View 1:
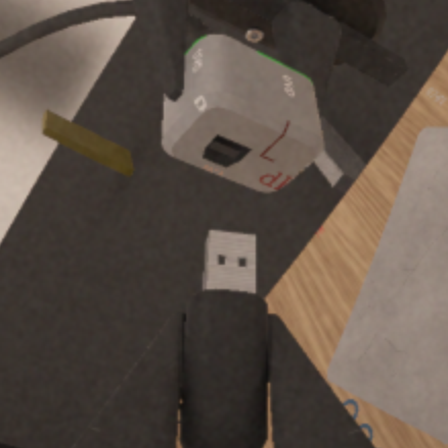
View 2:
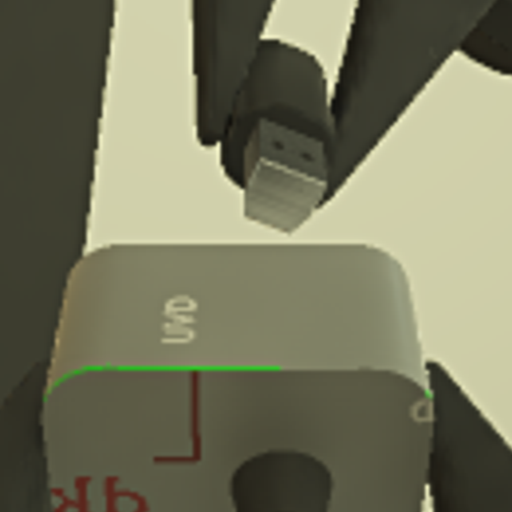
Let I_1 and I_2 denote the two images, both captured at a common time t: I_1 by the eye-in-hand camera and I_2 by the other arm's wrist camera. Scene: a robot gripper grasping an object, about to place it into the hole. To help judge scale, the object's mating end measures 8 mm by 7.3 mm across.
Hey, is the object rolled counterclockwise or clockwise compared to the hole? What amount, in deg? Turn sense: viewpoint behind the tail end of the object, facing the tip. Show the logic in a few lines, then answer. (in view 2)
Across its tip, its midline runs from (247,186) to (314,212)
Matched to the hole, that would run from (244,199) to (317,199)
So it's rolled about 23° counterclockwise
Answer: Counterclockwise, 23°
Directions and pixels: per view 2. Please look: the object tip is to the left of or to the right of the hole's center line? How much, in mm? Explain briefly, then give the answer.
Tip at (280,199), hole at (275,342)
Gap along the axis ≈ 22.9 mm
Pushed straight in, it lands at (288,327)
Its miss has a component of 13.3 px right
Scale that way ≈ 10.66 px/mm
Offset = 13.3 / 10.66 = 1.2 mm
Answer: Right, 1.2 mm
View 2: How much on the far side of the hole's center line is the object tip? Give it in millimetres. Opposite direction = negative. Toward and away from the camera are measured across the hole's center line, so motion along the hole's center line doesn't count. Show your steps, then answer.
View 2: tip at (280,199), hole at (275,342)
View 1: tip at (228,241), hole at (224,152)
Let g be the gap along the axis, d the offset away from view 2's camera, and s the offset to the right in view 2
s ≈ 1.3 mm
In view 2 it looks 15.7 mm out along the axis: 0.62 g - 0.78 d + 0.01 s = 15.7
In view 1 it looks 15.9 mm out along the axis: 0.76 g + 0.51 d - 0.41 s = 15.9
Solving: g = 22.9 mm, d = -1.9 mm
Answer: -1.9
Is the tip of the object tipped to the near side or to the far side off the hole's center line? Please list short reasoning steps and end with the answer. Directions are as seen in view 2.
Tip at (280,199)
30 mm back along its center line: (275,100)
If it were straight, that would be at (273,78)
The difference has a component of 21.0 px to the far side
At about 6.76 px/mm, that's 21.0 / 6.76 = 3.1 mm
Its tail end leans asin(3.1 / 30) = 6° that way, so its tip points to the near side
Answer: Near side
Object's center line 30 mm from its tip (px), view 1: (223,405)
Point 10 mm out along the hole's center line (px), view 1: (226,191)
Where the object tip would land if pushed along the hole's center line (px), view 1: (224,145)
